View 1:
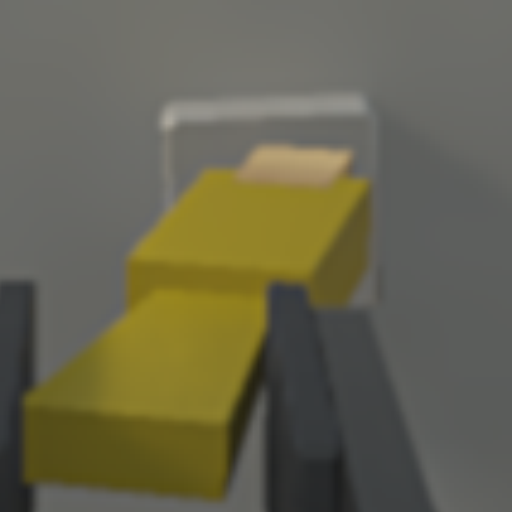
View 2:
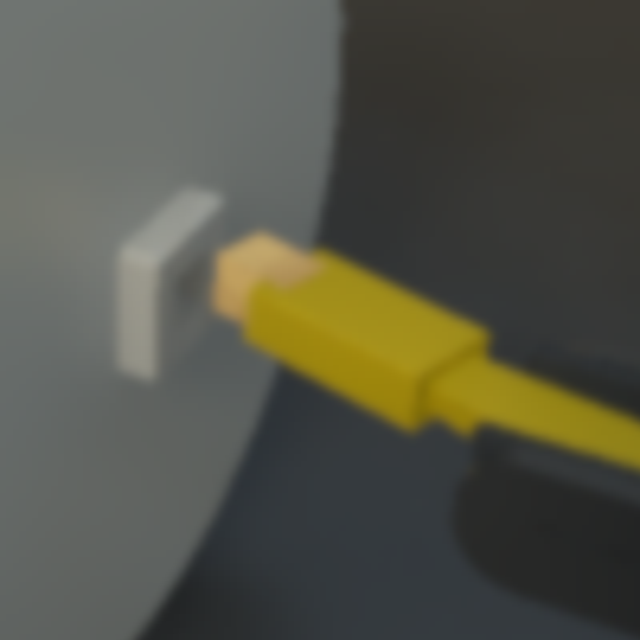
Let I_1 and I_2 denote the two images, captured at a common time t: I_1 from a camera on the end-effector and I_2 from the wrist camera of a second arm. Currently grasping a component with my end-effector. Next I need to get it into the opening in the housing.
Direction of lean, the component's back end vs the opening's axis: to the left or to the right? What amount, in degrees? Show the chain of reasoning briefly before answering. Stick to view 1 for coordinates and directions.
Tip at (305, 193)
50 mm back along its center line: (135, 430)
If it were straight, that would be at (362, 427)
The difference has a component of 223.6 px to the left
At about 17.88 px/mm, that's 223.6 / 17.88 = 12.5 mm
Its back end leans asin(12.5 / 50) = 14° that way, so its tip points to the right
Answer: 14° left

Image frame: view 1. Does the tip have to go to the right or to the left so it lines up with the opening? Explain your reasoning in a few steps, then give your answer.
Tip at (305, 193), opening at (273, 214)
Gap along the axis ≈ 4.3 mm
Pushed straight in, it lands at (302, 178)
Its miss has a component of 35.9 px to the right
Scale that way ≈ 12.86 px/mm
Offset = 35.9 / 12.86 = 2.8 mm
Answer: Left

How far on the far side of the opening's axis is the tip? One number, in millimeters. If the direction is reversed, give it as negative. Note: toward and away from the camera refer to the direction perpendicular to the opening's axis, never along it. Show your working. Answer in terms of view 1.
View 1: tip at (305, 193), opening at (273, 214)
View 2: tip at (236, 269), opening at (191, 289)
Let g be the gap along the axis, d the offset away from view 1's camera, and s the offset to the right in view 1
s ≈ 2.8 mm
In view 1 it looks -1.2 mm out along the axis: 0.27 g + 0.96 d - 0.03 s = -1.2
In view 2 it looks 4.1 mm out along the axis: 0.92 g + 0.28 d + 0.27 s = 4.1
Solving: g = 4.4 mm, d = -2.4 mm
Answer: -2.4
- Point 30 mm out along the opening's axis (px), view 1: (296, 337)
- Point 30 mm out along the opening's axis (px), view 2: (440, 369)
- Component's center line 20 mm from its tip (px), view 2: (376, 343)
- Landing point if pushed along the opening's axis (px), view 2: (202, 259)
